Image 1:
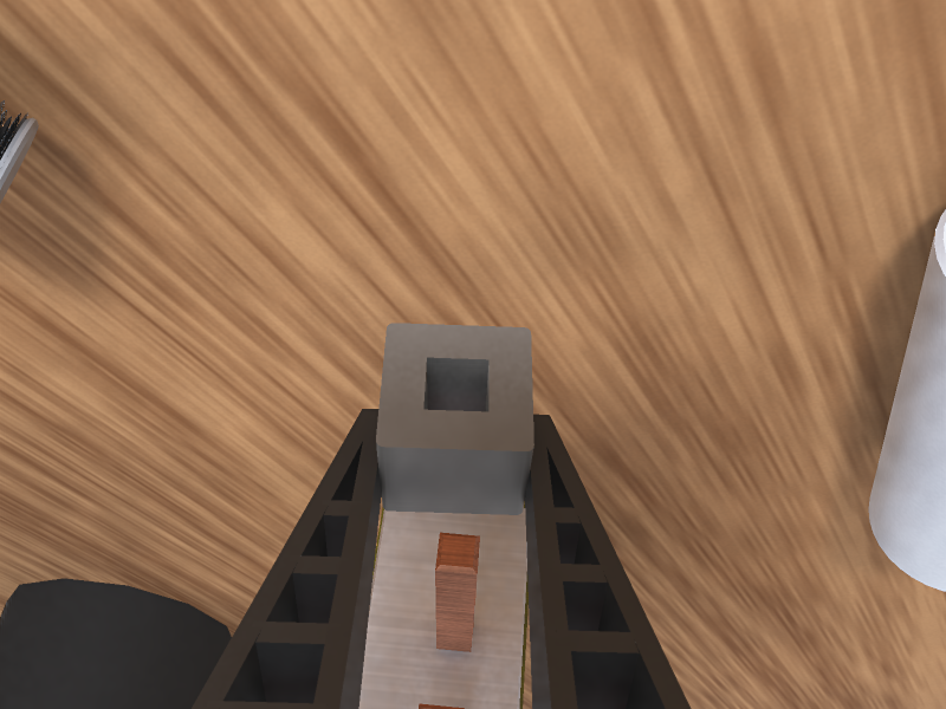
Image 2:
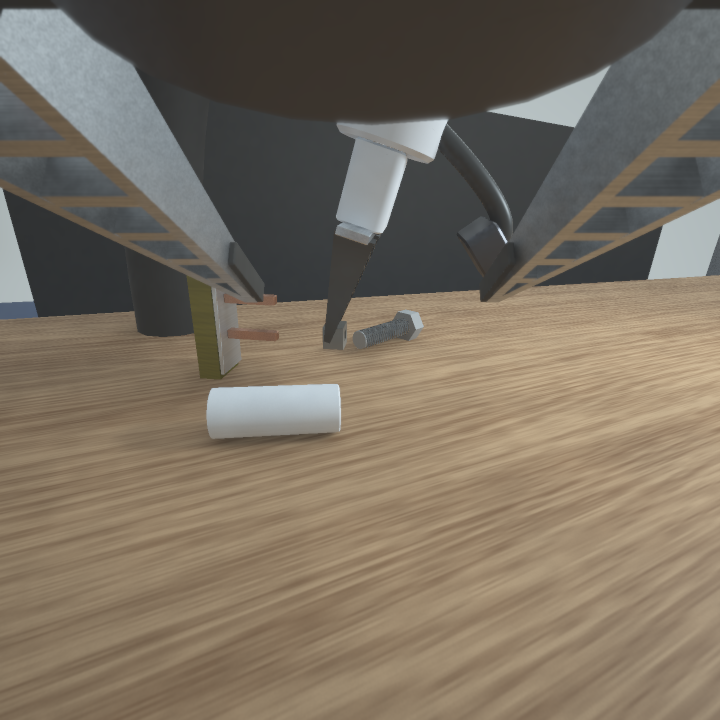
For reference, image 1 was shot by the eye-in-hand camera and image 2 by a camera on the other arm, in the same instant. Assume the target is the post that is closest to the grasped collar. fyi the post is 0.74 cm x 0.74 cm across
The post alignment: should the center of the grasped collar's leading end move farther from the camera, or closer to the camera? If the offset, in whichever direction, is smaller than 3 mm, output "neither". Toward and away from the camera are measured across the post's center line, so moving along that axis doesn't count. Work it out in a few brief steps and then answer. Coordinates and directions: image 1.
Image 1: leading end at (454, 453), post at (458, 551)
Image 2: leading end at (325, 334), post at (277, 335)
Let g be the gap along the axis, d the offset away from image 1's camera, and s the offset to the right in image 1
s ≈ -0.9 mm
In image 1 it looks 13.4 mm out along the axis: 0.42 g + 0.91 d + 0.01 s = 13.4
In image 2 it looks 38.0 mm out along the axis: 0.95 g + 0.12 d - 0.29 s = 38.0
Solving: g = 40.2 mm, d = -3.8 mm
So: farther
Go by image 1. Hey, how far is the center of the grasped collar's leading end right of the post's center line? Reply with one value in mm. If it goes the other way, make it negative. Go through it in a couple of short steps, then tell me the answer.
Leading end at (454, 453), post at (458, 551)
Gap along the axis ≈ 40.3 mm
Pushed straight on, it lands at (452, 570)
Its miss has a component of 5.1 px left
Scale that way ≈ 5.65 px/mm
Offset = 5.1 / 5.65 = 0.9 mm
So: -0.9
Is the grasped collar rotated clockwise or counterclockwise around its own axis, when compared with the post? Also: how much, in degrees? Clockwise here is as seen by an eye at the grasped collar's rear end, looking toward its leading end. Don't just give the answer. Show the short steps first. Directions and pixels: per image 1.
Across its leading end, its midline runs from (387, 450) to (522, 455)
Matched to the post, that would run from (387, 446) to (522, 459)
So it's rolled about 4° counterclockwise
So: counterclockwise, 4 deg
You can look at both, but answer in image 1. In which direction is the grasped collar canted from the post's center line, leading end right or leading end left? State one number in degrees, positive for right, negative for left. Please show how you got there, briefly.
Leading end at (454, 453)
10 mm back along its center line: (456, 413)
If it were straight, that would be at (455, 413)
The difference has a component of 0.6 px right
At about 7.62 px/mm, that's 0.6 / 7.62 = 0.1 mm
Its rear end leans asin(0.1 / 10) = 1° that way, so its leading end points left
So: -1
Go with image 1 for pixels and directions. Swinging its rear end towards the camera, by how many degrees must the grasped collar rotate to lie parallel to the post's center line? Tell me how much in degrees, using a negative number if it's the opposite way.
0
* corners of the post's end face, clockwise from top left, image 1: (443, 534), (475, 537), (472, 567), (440, 564)
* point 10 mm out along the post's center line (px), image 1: (458, 525)
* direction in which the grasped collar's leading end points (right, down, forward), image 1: [-0.03, 0.60, 0.80]
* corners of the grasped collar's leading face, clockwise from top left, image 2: (327, 319), (327, 340), (322, 349), (322, 327)
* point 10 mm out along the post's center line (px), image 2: (289, 336)
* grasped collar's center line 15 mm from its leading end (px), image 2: (342, 335)
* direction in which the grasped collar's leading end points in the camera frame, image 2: [-0.99, -0.07, 0.08]
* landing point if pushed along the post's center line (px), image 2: (277, 331)
